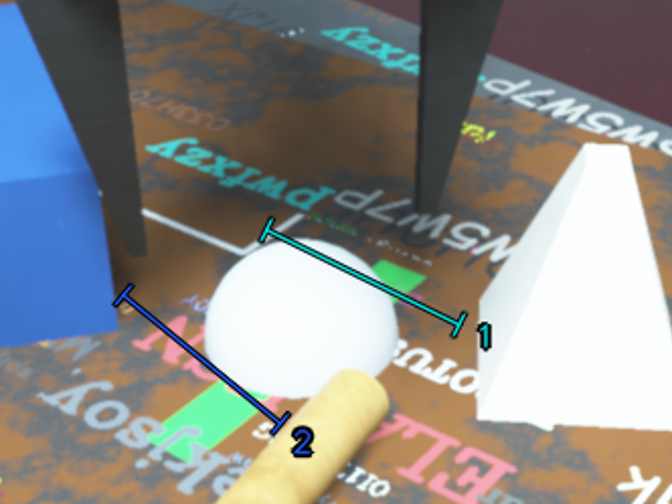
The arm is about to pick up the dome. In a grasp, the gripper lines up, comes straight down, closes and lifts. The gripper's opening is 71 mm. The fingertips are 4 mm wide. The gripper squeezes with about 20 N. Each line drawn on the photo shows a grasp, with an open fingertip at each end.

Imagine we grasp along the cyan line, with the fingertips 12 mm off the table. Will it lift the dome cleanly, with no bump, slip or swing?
No.
